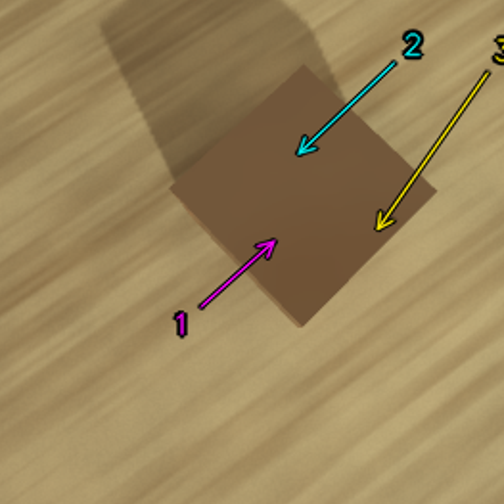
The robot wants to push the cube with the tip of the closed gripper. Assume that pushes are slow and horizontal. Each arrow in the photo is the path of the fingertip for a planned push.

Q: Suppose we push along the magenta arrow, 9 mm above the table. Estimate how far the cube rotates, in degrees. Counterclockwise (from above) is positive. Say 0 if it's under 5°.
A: 0
